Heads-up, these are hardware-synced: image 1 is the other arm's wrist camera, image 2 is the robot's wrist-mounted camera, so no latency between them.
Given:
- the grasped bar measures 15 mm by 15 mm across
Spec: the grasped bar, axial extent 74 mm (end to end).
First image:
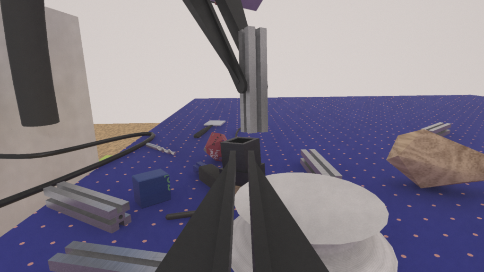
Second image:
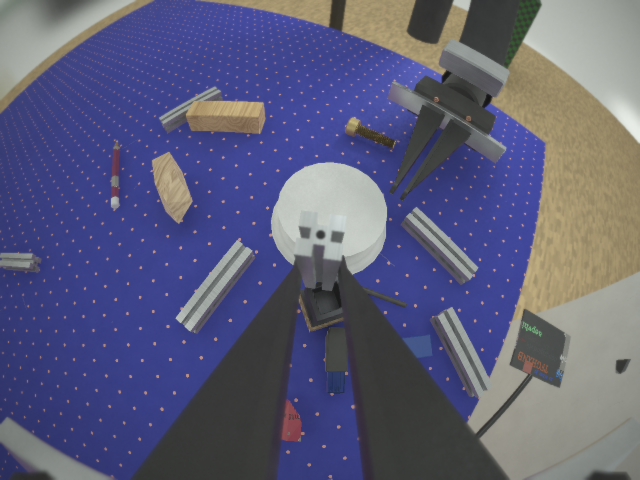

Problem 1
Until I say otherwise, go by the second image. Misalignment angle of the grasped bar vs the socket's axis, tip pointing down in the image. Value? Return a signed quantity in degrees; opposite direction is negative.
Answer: -2
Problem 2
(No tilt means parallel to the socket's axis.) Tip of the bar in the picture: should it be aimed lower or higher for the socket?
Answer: lower
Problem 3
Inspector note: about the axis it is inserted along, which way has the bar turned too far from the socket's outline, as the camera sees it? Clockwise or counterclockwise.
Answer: clockwise
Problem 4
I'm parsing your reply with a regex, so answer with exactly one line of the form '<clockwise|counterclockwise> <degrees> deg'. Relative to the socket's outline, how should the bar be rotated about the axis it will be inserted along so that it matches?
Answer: counterclockwise 27 deg
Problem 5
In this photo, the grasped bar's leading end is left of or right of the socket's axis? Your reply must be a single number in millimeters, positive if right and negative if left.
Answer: -5.8
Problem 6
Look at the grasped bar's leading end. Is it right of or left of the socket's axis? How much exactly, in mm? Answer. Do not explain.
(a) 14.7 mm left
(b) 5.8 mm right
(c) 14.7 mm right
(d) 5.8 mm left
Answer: d
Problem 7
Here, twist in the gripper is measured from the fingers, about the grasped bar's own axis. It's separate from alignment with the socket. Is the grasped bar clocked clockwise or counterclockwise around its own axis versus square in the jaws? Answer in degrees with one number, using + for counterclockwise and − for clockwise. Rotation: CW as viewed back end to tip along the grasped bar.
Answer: -8
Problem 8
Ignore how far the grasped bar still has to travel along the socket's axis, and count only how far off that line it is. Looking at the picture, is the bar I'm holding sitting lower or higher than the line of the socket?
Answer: higher
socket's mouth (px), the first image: (240, 140)
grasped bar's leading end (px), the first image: (254, 131)
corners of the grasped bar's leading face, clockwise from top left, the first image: (240, 131), (257, 130), (268, 132), (250, 133)
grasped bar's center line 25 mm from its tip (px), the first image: (253, 98)
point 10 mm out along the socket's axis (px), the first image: (239, 127)
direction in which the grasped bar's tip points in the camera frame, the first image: [0.02, 0.99, 0.11]
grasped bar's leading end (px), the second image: (320, 276)
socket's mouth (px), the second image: (329, 297)
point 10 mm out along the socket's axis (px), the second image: (331, 295)
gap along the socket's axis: 6.7 mm
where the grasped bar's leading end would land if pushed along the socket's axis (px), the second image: (319, 278)
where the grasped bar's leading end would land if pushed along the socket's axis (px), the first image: (254, 140)
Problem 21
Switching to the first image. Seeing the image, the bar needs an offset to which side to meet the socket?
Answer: The left
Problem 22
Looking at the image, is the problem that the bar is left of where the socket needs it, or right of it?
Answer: It's right of it.
